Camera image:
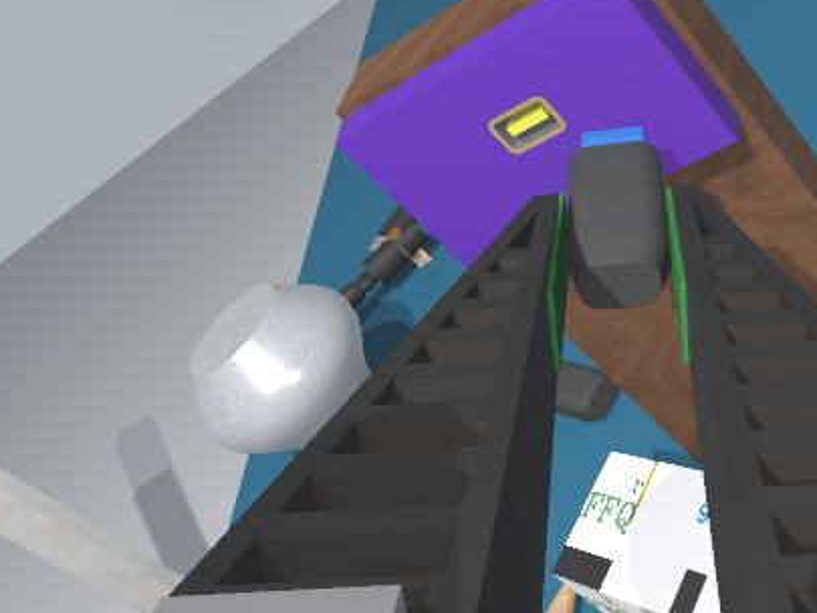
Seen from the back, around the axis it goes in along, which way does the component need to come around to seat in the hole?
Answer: Counterclockwise
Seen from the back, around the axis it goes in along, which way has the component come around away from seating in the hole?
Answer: Clockwise
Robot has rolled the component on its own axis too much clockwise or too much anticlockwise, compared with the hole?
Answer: clockwise
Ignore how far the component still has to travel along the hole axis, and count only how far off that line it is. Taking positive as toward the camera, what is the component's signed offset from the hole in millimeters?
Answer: +8.9 mm
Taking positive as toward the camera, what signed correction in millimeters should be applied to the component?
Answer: -8.9 mm
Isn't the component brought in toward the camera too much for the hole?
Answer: Yes
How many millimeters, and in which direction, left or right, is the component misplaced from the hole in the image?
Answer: 17.8 mm, right
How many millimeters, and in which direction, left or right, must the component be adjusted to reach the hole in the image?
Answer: 17.8 mm, left
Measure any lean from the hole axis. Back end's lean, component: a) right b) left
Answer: a
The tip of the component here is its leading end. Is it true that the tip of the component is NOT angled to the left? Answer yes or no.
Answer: no
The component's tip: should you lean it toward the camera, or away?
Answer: toward
